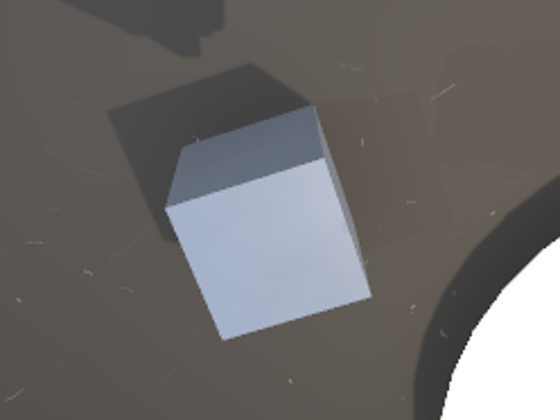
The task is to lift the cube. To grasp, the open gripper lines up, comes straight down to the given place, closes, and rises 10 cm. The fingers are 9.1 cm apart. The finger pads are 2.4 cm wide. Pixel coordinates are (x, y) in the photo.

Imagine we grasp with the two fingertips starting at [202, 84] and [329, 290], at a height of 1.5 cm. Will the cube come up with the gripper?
Yes.
